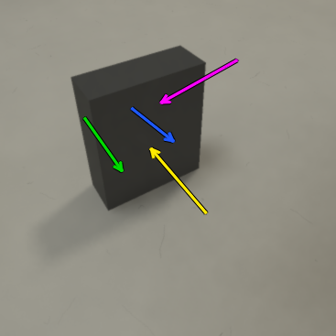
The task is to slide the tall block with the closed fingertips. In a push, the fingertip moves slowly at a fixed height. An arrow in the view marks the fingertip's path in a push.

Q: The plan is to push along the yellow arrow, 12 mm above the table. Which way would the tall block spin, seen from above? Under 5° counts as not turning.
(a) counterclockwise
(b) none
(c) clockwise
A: a
